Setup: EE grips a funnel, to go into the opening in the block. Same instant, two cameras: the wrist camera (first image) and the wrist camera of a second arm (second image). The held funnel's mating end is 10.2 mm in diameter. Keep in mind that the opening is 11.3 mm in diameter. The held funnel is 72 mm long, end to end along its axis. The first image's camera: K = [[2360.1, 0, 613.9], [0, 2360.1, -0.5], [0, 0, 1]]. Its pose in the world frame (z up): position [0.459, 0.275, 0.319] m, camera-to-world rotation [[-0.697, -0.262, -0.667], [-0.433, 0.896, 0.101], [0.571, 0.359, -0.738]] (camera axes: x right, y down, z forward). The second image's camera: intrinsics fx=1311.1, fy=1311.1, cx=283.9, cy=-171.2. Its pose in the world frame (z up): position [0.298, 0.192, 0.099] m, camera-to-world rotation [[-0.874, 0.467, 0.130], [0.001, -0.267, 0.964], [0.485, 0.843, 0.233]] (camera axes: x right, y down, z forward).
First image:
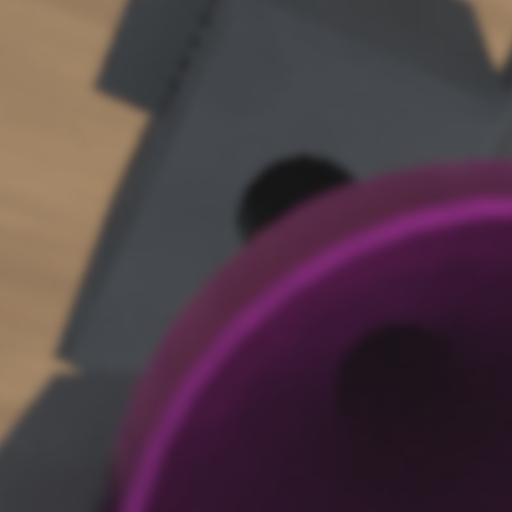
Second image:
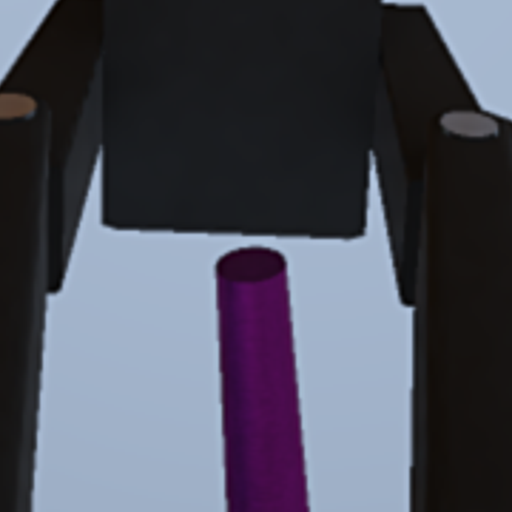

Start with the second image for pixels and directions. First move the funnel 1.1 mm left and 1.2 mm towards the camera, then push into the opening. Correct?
No. That move goes the wrong way. Swing the funnel's tail end 6.2° left and 5.0° away from the camera, pivoting on its tip. Move the funnel 1.1 mm left and 1.2 mm away from the camera. Then guide it straight in.
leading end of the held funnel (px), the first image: (321, 248)
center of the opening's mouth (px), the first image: (303, 219)
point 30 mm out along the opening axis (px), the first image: (299, 326)
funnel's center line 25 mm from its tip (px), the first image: (368, 332)
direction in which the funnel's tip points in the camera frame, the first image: [-0.25, -0.13, 0.96]
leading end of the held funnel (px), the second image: (250, 264)
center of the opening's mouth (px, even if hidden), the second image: (245, 165)
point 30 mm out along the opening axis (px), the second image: (235, 393)
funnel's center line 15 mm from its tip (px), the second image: (259, 384)
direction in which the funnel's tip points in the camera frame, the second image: [-0.06, -0.98, -0.18]
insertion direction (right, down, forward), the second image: [0.05, -0.96, -0.27]
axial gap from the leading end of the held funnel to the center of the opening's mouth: 11.8 mm
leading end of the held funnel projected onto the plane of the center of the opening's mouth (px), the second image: (255, 171)
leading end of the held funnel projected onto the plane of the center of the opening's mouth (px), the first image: (322, 211)

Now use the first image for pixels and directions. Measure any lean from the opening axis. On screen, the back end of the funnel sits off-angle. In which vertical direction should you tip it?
Down

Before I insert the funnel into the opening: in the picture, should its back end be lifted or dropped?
Dropped
